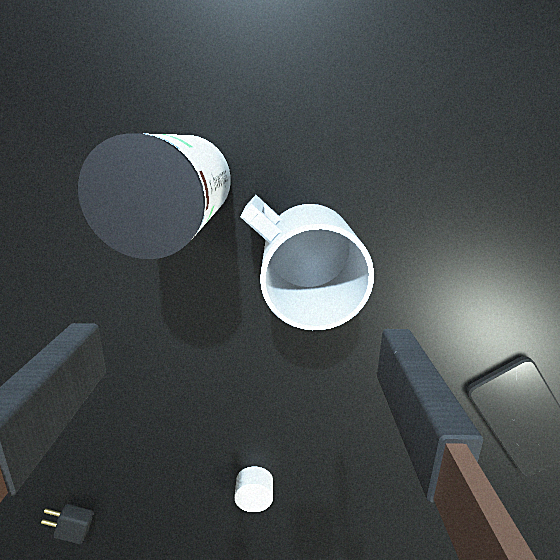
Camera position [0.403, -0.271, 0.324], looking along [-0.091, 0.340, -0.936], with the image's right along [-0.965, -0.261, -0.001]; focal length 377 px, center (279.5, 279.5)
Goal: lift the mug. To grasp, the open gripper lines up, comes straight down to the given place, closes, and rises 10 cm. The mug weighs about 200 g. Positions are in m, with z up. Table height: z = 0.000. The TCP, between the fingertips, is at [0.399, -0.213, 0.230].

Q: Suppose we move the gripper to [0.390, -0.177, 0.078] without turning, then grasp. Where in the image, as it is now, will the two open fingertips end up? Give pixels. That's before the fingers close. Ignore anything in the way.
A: [206, 281] and [320, 283]

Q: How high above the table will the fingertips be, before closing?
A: 0.078 m

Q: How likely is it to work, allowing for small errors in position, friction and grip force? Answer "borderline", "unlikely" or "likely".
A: borderline

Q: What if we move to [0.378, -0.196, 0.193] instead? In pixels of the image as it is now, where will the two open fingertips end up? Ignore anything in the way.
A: [192, 347] and [389, 351]

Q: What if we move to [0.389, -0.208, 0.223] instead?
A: [144, 356] and [397, 360]

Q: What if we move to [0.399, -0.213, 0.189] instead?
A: [150, 293] and [353, 296]

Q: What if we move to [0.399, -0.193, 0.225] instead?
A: [103, 394] and [353, 398]

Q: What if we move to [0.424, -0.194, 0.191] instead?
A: [77, 322] and [277, 325]

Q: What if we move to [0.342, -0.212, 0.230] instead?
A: [294, 395] and [556, 399]
